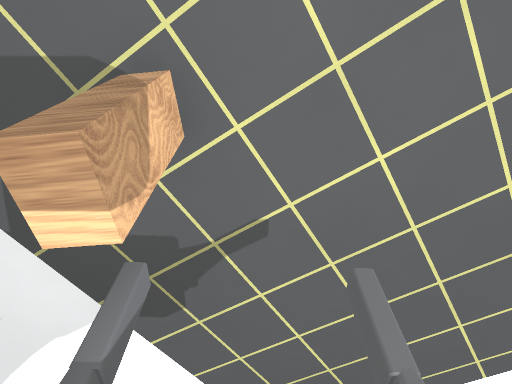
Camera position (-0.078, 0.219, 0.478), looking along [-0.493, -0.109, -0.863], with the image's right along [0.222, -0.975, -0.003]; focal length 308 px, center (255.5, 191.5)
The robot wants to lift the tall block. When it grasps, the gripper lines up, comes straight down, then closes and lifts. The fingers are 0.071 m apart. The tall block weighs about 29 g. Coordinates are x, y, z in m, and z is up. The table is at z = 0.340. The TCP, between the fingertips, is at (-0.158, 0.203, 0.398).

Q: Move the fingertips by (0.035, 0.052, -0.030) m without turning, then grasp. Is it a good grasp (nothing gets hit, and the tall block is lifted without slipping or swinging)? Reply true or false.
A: true

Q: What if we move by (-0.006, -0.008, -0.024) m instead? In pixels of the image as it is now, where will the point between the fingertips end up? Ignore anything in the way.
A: (266, 249)

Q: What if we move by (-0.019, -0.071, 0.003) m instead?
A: (409, 343)

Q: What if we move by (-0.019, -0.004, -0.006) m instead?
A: (248, 299)

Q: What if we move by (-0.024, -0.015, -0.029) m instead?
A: (270, 270)
